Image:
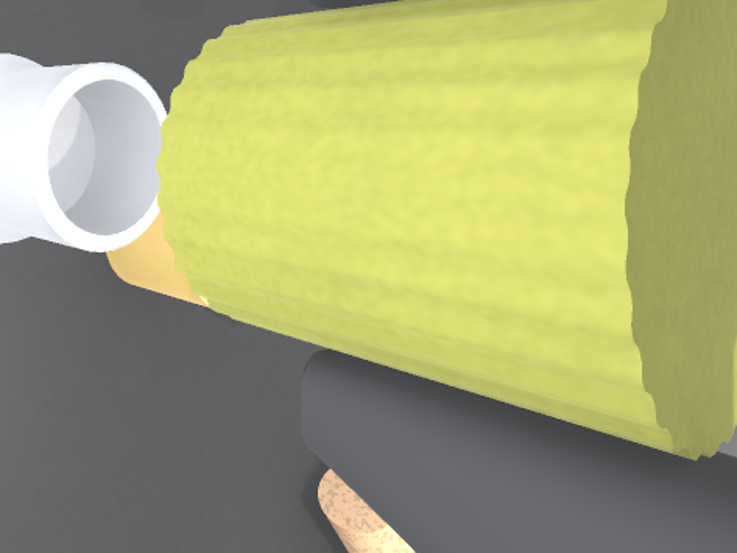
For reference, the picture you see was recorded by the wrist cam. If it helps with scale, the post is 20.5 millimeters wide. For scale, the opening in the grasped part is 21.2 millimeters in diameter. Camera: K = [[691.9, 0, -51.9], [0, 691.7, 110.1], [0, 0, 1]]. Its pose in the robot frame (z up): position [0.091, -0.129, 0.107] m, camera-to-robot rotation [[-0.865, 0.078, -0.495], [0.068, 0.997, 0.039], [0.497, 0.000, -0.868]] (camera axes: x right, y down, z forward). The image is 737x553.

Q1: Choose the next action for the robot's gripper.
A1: It's lined up and straight, so guide it straight on.
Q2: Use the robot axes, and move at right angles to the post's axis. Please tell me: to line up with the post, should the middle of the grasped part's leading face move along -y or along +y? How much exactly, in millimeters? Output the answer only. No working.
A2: 0.0 mm
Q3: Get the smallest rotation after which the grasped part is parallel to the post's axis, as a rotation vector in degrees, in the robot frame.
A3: [0, 0, 0]
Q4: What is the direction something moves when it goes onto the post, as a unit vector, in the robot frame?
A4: [0.00, 0.00, -1.00]
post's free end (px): (109, 157)
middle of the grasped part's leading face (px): (263, 169)
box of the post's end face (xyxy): [36, 66, 173, 248]
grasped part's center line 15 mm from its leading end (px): (465, 186)
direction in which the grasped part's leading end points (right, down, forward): [-0.50, 0.00, 0.87]
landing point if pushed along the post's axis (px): (111, 157)
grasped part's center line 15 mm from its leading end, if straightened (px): (465, 186)
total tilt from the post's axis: 0°
